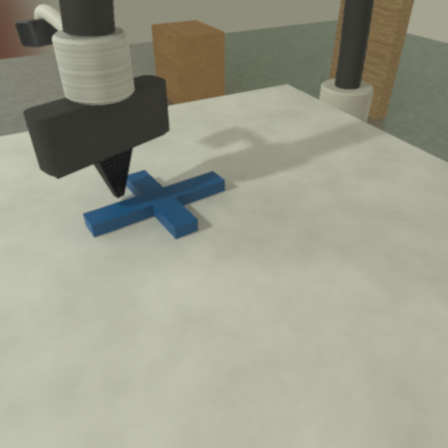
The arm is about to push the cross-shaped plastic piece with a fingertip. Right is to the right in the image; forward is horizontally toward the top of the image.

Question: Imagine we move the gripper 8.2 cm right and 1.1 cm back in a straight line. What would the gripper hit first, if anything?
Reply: The cross-shaped plastic piece
